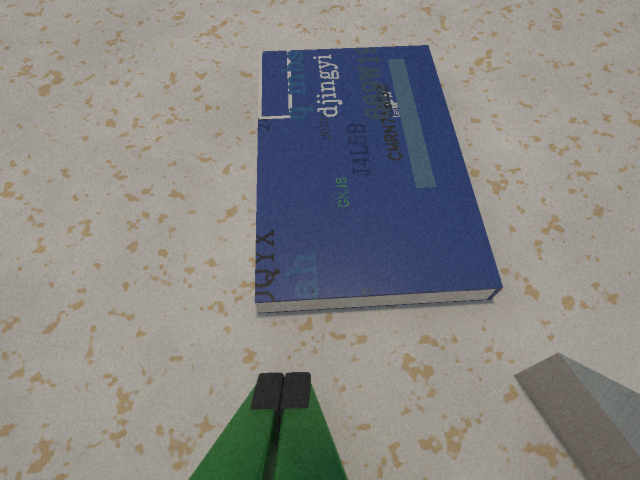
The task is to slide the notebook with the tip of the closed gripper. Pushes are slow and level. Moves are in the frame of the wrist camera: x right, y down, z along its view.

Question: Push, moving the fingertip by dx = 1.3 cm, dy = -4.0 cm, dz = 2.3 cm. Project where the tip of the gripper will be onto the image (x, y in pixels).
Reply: (326, 256)

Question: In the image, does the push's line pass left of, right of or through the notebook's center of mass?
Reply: Through it

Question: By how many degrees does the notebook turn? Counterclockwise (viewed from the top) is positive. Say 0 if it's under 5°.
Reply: 0
